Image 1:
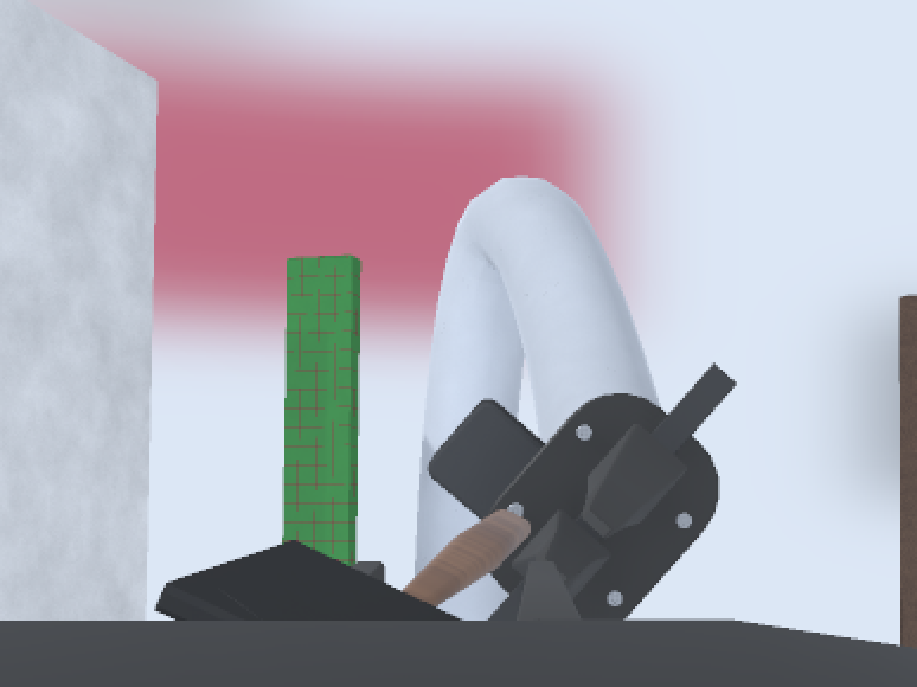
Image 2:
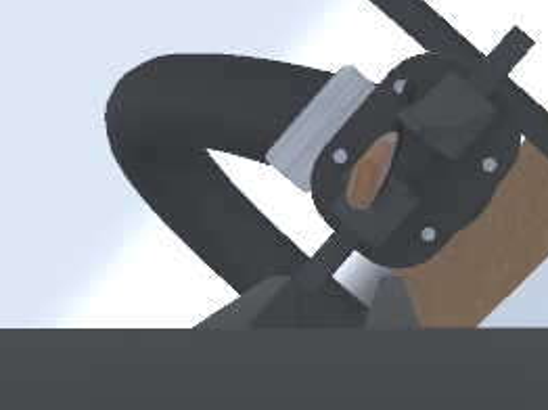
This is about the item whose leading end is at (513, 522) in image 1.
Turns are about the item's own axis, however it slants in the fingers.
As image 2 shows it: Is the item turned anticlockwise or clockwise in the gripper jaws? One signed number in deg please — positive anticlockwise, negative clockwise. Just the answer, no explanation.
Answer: 25
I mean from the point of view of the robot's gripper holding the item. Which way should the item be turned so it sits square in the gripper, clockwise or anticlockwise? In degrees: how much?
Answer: 25° anticlockwise
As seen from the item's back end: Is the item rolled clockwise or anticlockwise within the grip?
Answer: clockwise
